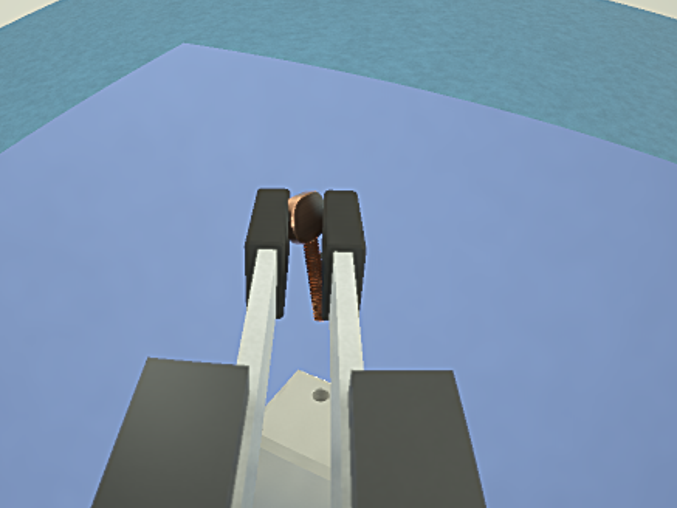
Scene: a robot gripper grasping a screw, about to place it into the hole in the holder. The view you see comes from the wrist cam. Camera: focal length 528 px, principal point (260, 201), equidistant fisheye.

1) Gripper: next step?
Swing the screw's back end 11° right and 15° to the near side, pivoting on its tip. Shift the screw 1.3 mm right. Then slide it straight in.
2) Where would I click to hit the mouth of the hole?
(320, 394)
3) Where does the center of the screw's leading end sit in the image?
(321, 318)
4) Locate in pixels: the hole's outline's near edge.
(320, 401)
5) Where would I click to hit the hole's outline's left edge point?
(312, 394)
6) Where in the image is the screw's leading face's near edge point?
(321, 322)
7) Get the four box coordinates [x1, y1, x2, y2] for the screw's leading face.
[313, 315, 330, 322]
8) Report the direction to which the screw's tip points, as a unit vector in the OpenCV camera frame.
[0.17, 0.97, 0.16]
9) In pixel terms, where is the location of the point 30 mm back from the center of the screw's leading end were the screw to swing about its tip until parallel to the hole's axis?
(329, 207)
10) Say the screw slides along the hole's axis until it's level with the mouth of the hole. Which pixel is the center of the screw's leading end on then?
(315, 394)
